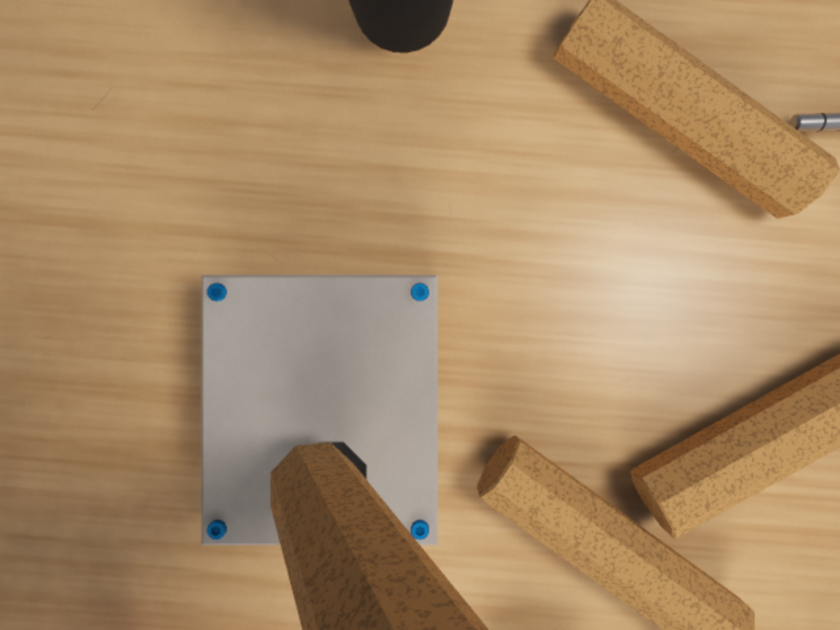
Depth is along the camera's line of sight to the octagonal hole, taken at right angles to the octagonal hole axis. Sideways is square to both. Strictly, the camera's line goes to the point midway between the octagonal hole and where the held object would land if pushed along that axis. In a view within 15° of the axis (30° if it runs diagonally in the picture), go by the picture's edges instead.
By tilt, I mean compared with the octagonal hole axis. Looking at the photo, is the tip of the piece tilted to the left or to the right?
To the left.
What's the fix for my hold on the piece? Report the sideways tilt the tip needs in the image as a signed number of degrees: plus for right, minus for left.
18.2°
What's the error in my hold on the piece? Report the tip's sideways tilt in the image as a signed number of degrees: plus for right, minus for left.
-18.2°
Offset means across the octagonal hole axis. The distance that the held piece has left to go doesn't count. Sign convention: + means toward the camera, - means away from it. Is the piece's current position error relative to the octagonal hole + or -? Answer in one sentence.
The error is +.
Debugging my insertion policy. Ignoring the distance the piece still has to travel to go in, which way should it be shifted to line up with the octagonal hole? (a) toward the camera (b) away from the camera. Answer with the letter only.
b
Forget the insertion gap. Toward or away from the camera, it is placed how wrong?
Too much toward the camera
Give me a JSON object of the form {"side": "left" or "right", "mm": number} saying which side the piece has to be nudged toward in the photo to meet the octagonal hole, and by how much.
{"side": "right", "mm": 3.4}
